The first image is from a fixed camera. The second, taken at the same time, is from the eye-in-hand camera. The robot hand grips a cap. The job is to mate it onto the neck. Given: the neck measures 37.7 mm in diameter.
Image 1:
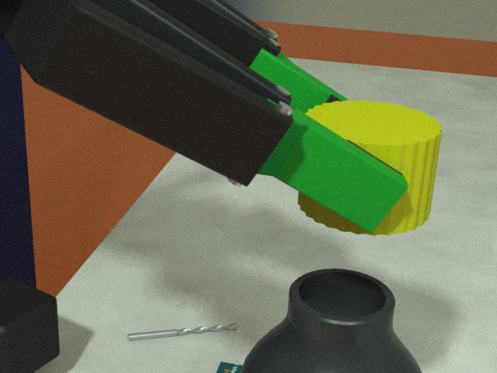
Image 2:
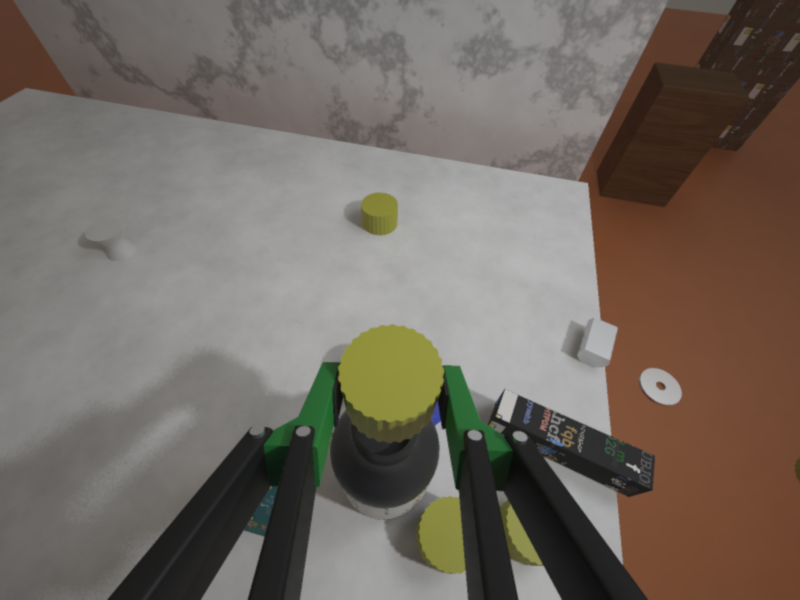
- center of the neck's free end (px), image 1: (342, 293)
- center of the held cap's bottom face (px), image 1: (363, 205)
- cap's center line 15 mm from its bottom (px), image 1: (367, 164)
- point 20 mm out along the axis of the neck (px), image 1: (347, 243)
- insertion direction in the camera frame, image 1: [-0.04, 0.92, 0.40]
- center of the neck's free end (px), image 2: (385, 426)
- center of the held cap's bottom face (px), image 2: (390, 395)
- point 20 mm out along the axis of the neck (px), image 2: (385, 414)
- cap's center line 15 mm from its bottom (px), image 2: (390, 383)
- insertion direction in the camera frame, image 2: [-0.03, 0.58, 0.81]
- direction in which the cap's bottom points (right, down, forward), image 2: [-0.03, 0.58, 0.81]
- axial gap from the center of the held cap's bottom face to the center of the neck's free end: 35.8 mm
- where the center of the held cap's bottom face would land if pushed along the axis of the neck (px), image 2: (389, 419)
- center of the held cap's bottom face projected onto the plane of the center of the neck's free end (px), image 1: (353, 297)

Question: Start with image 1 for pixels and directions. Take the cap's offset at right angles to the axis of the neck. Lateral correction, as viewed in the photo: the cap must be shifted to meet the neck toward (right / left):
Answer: Left

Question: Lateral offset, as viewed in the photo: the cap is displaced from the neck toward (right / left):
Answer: Right

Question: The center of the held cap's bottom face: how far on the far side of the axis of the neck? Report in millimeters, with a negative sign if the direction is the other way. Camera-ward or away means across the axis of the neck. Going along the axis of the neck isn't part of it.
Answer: -1.8

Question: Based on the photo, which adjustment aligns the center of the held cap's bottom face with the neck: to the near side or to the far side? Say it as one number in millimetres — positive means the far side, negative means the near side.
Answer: 1.8
